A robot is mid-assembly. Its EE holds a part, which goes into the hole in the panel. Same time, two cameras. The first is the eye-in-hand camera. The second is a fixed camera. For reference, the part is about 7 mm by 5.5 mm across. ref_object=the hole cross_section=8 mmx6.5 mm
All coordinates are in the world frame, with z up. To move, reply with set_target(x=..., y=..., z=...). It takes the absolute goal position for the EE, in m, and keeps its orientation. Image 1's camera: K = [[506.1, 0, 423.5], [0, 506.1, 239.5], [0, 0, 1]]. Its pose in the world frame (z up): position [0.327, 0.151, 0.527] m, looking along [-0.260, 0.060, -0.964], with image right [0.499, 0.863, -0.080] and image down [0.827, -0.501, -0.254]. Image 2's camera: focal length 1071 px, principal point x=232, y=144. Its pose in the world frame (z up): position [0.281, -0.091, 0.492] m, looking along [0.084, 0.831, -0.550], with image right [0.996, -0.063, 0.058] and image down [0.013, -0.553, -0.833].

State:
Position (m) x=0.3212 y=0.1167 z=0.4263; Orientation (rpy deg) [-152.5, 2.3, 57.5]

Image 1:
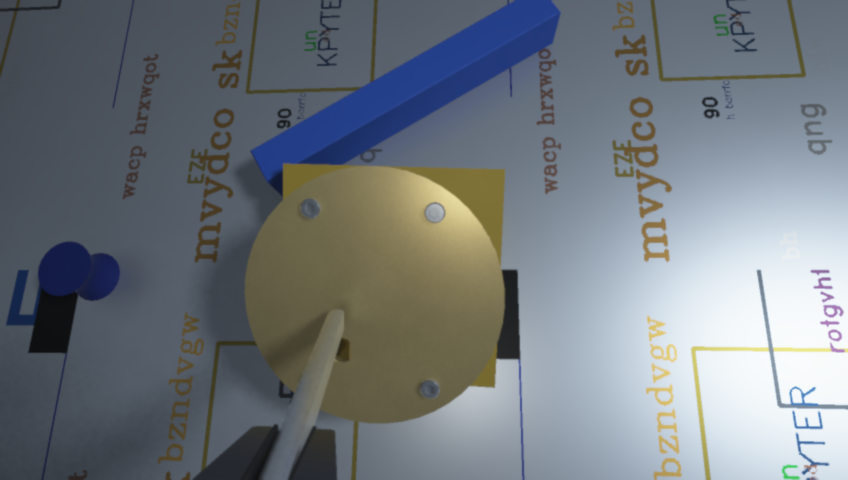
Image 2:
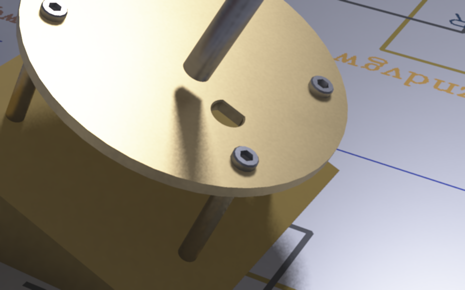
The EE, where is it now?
x=0.3212 y=0.1167 z=0.4263
